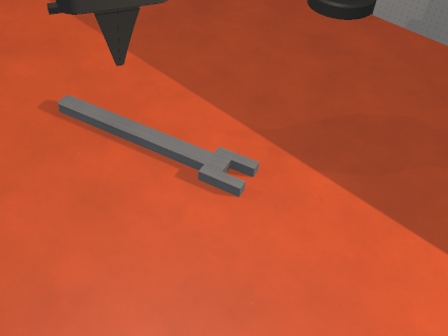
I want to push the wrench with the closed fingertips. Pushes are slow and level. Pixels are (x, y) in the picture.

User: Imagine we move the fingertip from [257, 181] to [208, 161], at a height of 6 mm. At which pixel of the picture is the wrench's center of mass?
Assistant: [157, 141]

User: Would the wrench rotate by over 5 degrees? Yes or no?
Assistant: No
